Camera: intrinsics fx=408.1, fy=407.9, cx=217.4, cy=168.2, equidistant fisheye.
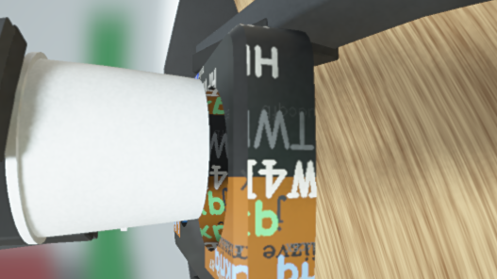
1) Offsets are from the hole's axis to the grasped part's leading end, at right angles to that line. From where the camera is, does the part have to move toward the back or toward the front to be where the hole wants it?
back
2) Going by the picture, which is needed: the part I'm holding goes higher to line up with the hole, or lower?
lower
